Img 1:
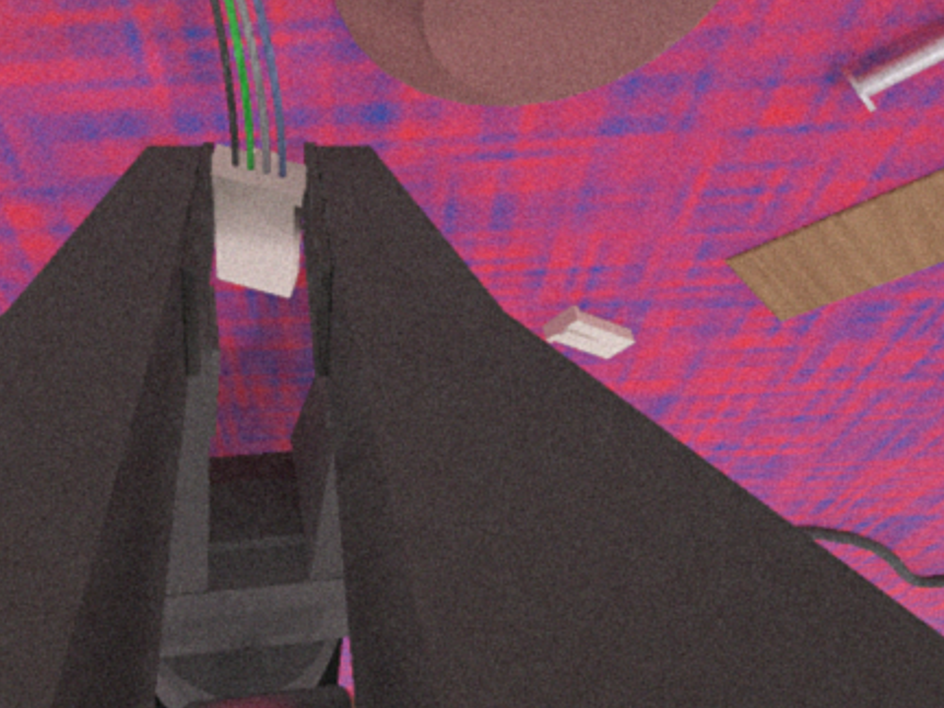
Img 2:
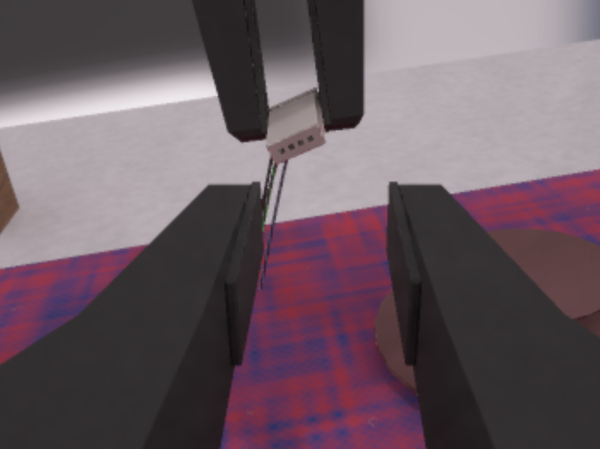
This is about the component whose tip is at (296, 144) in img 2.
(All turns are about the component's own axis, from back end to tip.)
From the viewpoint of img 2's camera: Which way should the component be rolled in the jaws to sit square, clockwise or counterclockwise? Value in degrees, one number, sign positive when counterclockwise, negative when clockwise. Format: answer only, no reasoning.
-17
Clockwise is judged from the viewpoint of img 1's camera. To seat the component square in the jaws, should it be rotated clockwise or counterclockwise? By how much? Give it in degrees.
17° counterclockwise
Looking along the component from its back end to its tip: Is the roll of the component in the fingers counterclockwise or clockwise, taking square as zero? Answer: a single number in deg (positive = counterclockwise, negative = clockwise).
-17
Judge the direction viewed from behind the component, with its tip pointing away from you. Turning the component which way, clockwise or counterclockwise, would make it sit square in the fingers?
Counterclockwise
